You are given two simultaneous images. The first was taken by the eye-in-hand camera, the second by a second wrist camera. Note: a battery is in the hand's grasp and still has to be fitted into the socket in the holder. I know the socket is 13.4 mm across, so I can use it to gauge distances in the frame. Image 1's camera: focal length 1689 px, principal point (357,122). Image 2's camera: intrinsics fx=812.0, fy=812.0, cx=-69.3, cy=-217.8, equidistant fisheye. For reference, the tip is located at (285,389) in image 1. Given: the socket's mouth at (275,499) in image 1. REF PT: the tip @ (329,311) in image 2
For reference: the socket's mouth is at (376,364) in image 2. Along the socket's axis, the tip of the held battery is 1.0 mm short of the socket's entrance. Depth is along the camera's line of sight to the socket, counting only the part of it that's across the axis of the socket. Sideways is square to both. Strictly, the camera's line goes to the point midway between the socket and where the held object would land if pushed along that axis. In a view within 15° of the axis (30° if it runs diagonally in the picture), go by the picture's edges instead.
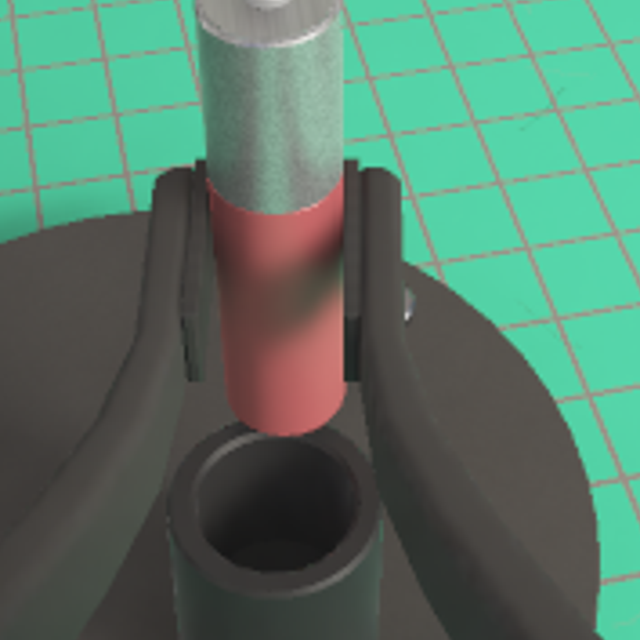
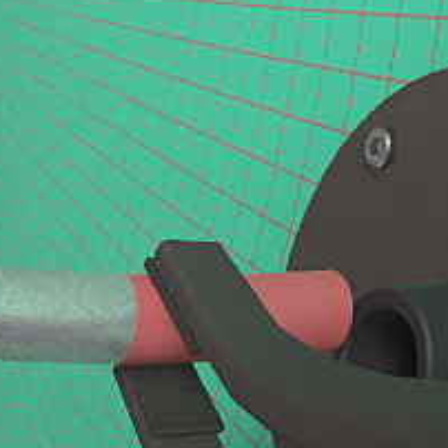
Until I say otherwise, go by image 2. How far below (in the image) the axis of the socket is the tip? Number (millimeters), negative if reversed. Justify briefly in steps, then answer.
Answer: Tip at (329,311), socket at (376,364)
Gap along the axis ≈ 1.0 mm
Pushed straight in, it lands at (336,310)
Its miss has a component of 58.2 px up in the image
Scale that way ≈ 8.14 px/mm
Offset = 58.2 / 8.14 = 7.1 mm
Answer: -7.1

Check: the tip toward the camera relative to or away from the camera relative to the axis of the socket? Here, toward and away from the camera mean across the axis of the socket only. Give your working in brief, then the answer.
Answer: Image 2: tip at (329,311), socket at (376,364)
Image 1: tip at (285,389), socket at (275,499)
Let g be the gap along the axis, d the offset away from image 2's camera, and s the offset downward in image 2
s ≈ -7.1 mm
In image 2 it looks 5.6 mm out along the axis: 0.78 g + 0.62 d + 0.03 s = 5.6
In image 1 it looks 1.1 mm across the axis (right is positive): -0.58 d - 0.82 s = 1.1
Solving: g = 1.0 mm, d = 8.1 mm
Answer: away

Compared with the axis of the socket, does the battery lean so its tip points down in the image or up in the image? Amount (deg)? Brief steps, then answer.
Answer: Tip at (329,311)
30 mm back along its center line: (95,318)
If it were straight, that would be at (97,314)
The difference has a component of 4.3 px down in the image
At about 8.8 px/mm, that's 4.3 / 8.8 = 0.5 mm
Its tail end leans asin(0.5 / 30) = 1° that way, so its tip points up in the image
Answer: up, 1°
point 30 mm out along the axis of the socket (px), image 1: (269,253)
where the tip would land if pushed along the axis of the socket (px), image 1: (285,396)

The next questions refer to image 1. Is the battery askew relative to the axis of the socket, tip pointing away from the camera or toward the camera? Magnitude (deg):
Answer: 0°

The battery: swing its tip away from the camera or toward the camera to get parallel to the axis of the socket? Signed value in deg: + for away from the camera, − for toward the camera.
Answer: 0
